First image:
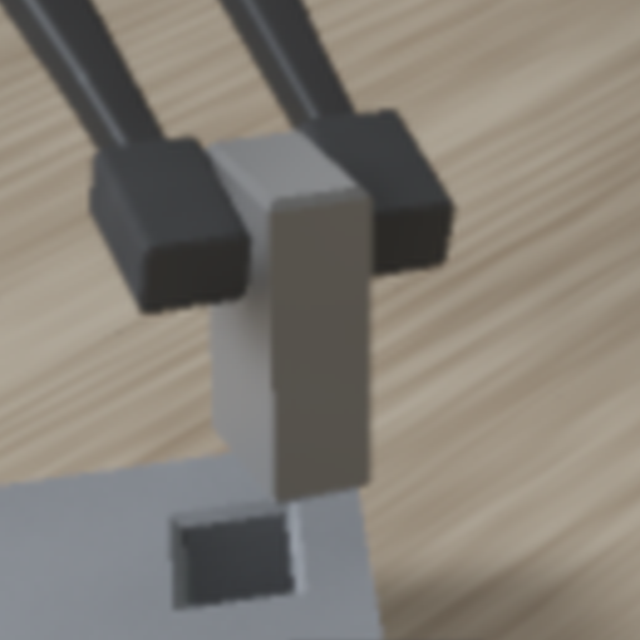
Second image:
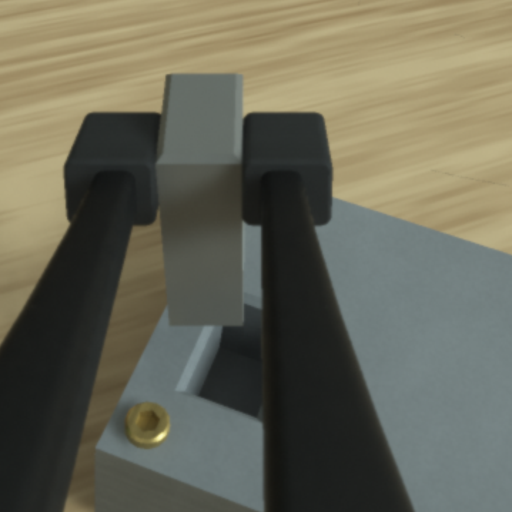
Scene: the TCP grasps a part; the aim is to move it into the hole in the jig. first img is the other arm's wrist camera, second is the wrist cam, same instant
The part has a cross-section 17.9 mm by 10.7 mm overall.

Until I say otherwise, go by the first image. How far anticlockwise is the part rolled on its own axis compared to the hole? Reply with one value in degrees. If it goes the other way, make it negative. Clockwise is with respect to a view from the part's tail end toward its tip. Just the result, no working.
18
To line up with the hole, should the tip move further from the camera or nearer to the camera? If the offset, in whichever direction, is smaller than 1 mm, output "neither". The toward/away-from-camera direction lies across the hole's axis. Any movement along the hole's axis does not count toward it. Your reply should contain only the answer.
Further
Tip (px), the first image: (291, 463)
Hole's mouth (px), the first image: (236, 551)
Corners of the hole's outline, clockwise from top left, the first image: (180, 517), (285, 502), (294, 587), (184, 603)
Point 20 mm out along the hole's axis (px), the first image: (208, 386)
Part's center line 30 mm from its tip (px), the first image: (286, 198)
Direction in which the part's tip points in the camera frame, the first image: [-0.06, 0.88, 0.47]
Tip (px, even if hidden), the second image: (208, 281)
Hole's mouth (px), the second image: (241, 350)
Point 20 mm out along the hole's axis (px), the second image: (256, 269)
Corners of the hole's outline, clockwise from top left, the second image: (227, 292), (293, 315), (257, 413), (185, 387)
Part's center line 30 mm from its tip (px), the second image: (202, 132)
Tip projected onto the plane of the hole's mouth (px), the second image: (203, 323)
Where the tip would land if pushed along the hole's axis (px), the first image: (305, 551)
